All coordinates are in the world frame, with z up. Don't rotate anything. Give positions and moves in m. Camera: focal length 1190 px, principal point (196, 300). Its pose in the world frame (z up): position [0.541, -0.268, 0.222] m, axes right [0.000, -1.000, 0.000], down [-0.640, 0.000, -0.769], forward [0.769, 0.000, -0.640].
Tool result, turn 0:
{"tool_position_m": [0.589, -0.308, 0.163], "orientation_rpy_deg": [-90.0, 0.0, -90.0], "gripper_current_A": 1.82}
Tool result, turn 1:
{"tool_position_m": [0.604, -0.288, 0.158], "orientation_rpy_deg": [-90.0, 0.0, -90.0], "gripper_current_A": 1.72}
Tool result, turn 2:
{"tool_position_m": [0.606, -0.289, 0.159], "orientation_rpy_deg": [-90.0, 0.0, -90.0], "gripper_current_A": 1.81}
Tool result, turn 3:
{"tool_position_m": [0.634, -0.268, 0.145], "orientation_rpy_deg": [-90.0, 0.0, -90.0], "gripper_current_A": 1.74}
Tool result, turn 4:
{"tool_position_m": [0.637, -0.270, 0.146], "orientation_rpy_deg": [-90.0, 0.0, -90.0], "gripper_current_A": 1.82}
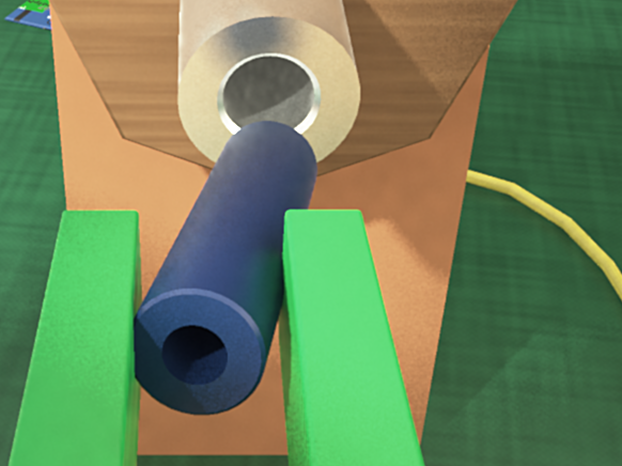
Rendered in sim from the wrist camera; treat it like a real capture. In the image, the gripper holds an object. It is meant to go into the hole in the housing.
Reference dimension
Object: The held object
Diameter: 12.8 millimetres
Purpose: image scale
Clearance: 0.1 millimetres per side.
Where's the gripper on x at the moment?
0.637
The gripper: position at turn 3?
[0.634, -0.268, 0.145]
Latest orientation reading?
[-90.0, 0.0, -90.0]
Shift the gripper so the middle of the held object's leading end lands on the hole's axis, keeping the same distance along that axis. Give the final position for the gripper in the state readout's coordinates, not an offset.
[0.637, -0.271, 0.146]
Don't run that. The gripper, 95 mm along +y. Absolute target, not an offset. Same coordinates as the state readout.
[0.637, -0.175, 0.146]
